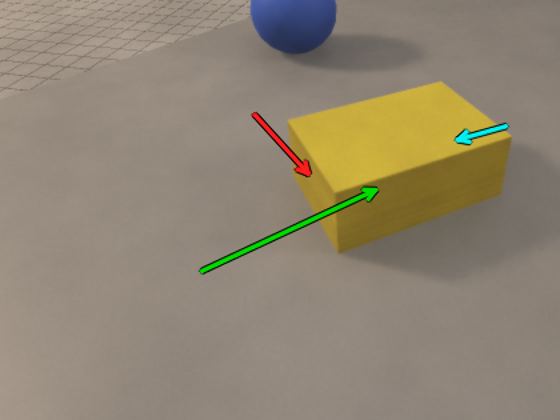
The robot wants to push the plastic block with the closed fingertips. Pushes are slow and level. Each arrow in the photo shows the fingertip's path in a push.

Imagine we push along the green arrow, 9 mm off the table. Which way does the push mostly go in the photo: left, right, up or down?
right

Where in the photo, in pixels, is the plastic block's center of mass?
[395, 157]

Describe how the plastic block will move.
It slides, and turns counterclockwise by about 10° (seen from above).
